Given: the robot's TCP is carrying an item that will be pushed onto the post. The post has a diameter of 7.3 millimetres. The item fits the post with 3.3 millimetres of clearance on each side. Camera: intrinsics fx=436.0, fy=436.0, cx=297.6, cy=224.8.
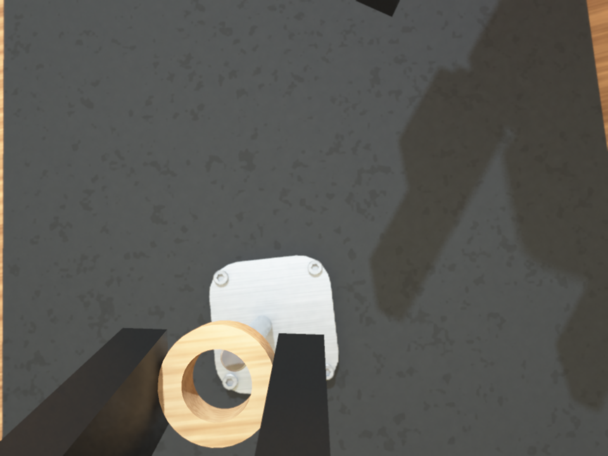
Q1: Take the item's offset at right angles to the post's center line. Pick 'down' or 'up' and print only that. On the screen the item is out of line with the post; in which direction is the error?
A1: down

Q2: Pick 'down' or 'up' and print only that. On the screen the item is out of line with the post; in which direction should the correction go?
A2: up
